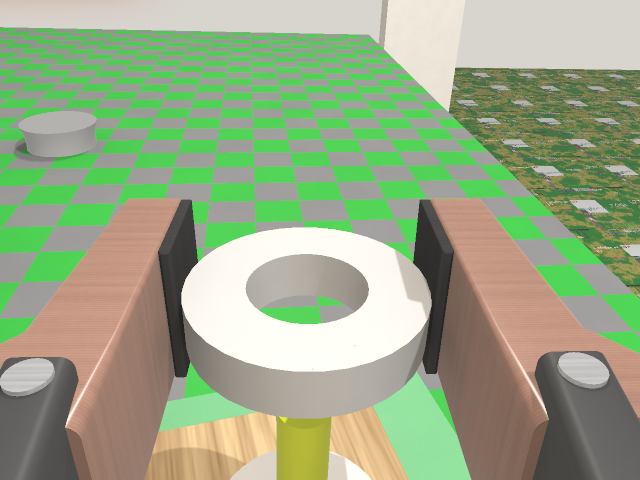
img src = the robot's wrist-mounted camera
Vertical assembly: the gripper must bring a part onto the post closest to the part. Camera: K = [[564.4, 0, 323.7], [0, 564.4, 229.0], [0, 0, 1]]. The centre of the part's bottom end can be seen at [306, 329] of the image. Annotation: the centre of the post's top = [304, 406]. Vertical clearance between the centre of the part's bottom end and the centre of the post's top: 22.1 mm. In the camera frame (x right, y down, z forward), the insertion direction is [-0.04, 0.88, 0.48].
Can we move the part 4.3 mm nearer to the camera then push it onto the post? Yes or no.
No. That move goes the wrong way. Move the part 4.3 mm further from the camera. Then guide it straight on.
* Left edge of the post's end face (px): [276, 406]
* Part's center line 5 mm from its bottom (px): [307, 304]
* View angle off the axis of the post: 44°
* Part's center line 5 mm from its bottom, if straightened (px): [307, 304]
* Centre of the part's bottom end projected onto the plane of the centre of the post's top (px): [303, 424]
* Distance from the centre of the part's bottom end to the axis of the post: 4.3 mm
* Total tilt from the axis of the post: 0°
